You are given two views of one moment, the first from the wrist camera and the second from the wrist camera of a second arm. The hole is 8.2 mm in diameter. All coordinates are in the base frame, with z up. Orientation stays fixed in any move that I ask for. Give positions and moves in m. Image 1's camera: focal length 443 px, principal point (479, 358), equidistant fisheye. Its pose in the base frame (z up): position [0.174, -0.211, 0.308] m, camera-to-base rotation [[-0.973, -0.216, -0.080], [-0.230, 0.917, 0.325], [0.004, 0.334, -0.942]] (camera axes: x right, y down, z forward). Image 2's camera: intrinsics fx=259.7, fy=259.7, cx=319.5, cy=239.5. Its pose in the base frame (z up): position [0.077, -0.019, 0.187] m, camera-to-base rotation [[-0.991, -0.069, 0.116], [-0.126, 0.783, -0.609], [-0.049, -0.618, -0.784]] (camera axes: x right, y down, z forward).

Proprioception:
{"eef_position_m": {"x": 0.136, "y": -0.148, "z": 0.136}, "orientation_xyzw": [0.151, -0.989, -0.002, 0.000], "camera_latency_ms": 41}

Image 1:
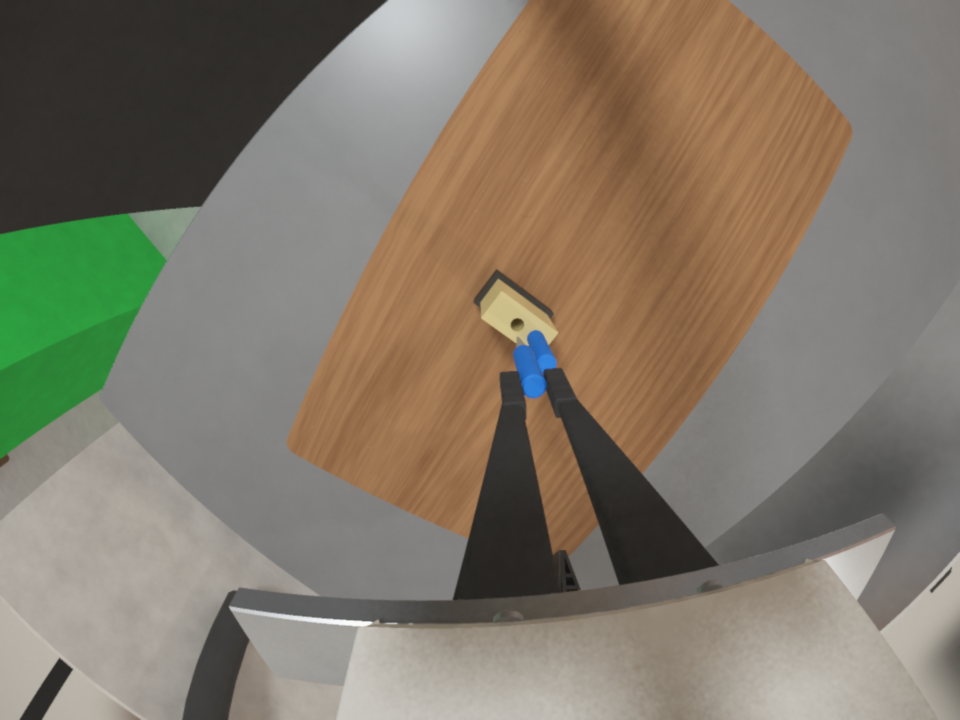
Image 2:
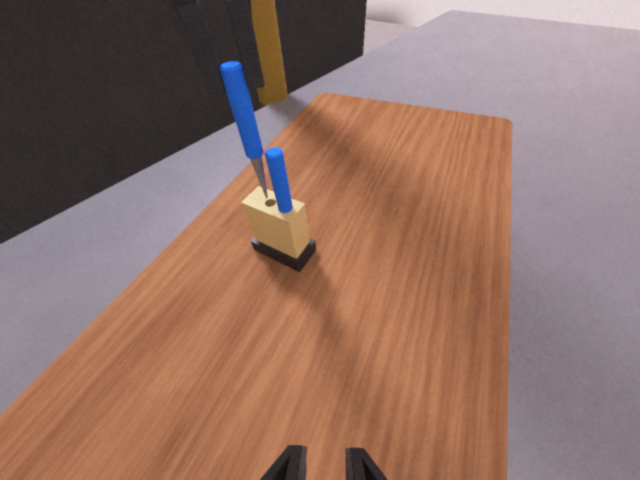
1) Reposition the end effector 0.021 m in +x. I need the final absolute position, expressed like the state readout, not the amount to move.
{"x": 0.157, "y": -0.148, "z": 0.136}
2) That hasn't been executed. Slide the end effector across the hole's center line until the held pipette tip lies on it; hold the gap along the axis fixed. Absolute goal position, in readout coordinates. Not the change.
{"x": 0.137, "y": -0.153, "z": 0.136}
